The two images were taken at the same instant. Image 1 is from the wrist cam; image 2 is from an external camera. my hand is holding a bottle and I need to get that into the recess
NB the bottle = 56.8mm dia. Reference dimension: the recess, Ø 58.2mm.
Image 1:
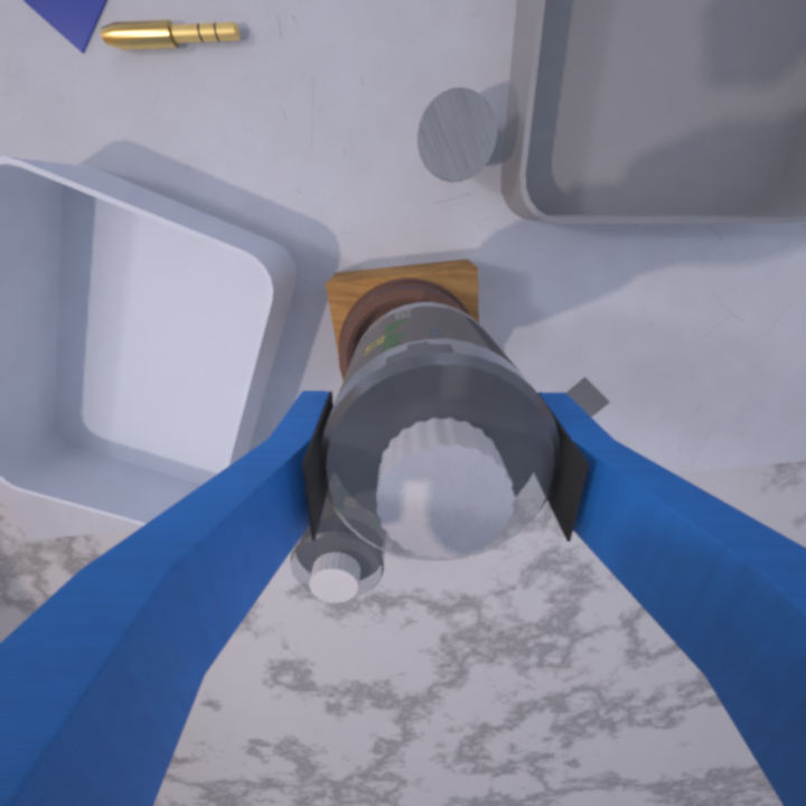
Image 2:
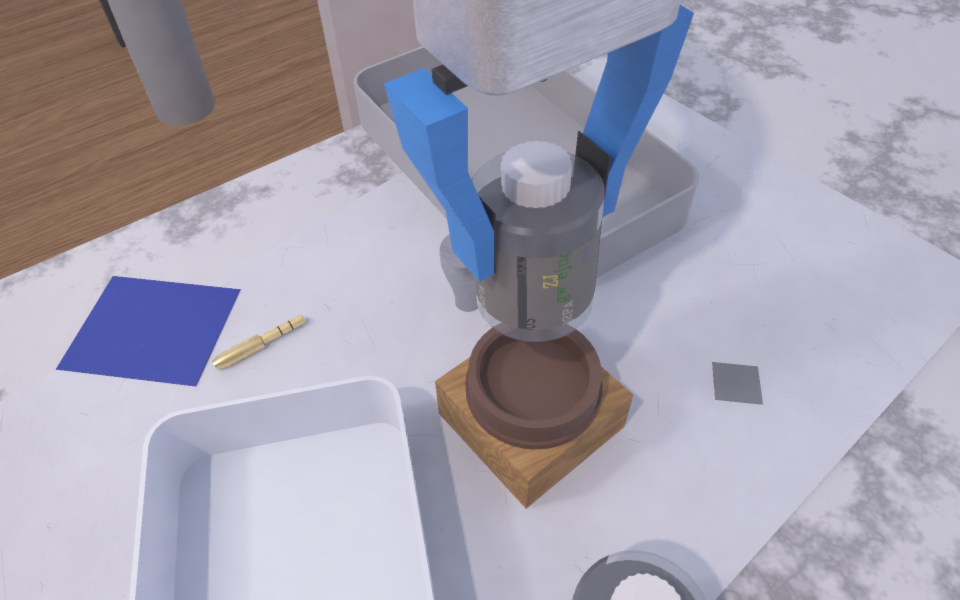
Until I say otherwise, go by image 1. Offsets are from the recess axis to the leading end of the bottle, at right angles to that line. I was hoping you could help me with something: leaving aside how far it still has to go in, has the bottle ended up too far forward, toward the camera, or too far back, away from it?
forward
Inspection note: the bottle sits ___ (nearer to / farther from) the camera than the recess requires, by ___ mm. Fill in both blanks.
Nearer to, 10 mm
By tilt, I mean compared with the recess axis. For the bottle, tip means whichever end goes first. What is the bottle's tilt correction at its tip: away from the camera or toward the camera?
The tip needs 3° toward the camera.
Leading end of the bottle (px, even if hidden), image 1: (424, 375)
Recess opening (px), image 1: (408, 360)
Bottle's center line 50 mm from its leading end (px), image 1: (433, 432)
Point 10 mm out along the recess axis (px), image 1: (409, 368)
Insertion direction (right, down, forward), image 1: [0.00, -0.44, 0.90]
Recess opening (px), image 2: (534, 368)
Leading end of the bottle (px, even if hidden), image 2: (534, 298)
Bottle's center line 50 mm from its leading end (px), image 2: (535, 222)
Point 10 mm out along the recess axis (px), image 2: (535, 358)
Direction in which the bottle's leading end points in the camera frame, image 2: [0.05, 0.66, 0.75]
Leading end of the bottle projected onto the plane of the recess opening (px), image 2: (531, 350)
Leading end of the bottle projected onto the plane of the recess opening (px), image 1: (420, 340)
